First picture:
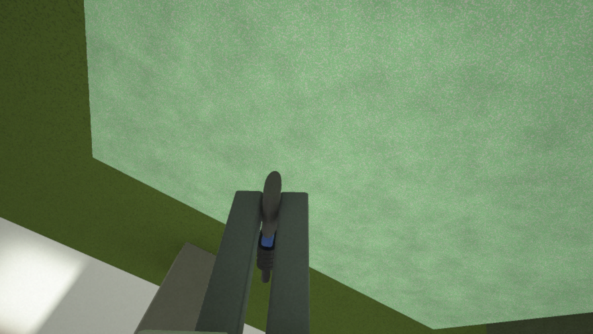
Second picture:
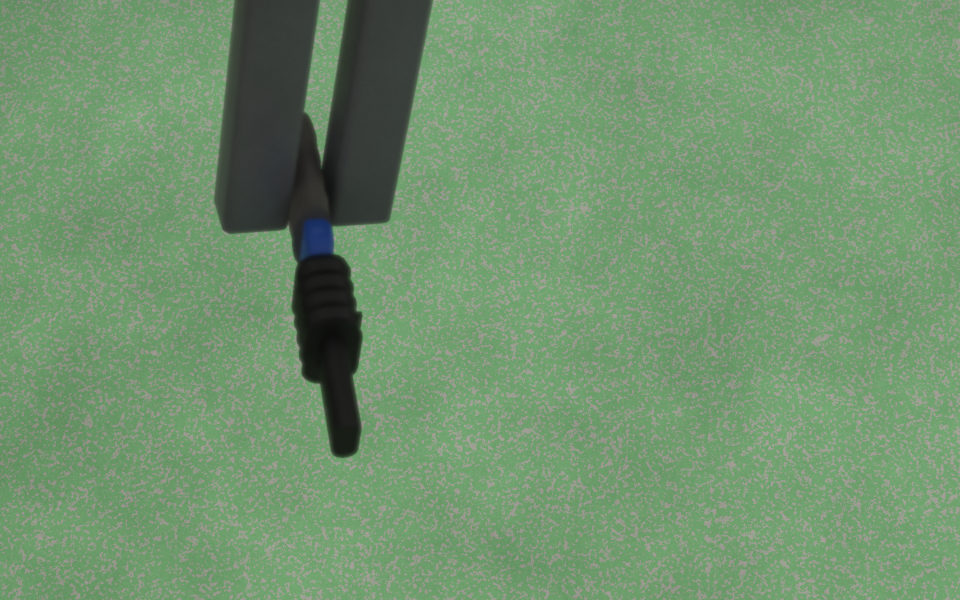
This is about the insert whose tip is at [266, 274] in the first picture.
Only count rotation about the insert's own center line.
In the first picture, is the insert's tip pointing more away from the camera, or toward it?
away
